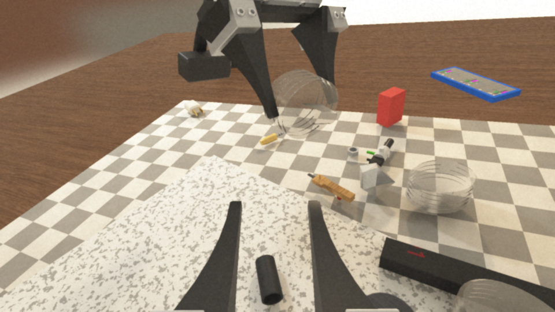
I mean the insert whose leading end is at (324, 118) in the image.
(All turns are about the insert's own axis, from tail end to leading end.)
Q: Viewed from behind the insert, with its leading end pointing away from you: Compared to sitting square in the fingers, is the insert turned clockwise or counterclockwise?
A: Counterclockwise
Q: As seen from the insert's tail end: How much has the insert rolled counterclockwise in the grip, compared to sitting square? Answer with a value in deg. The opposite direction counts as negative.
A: +12
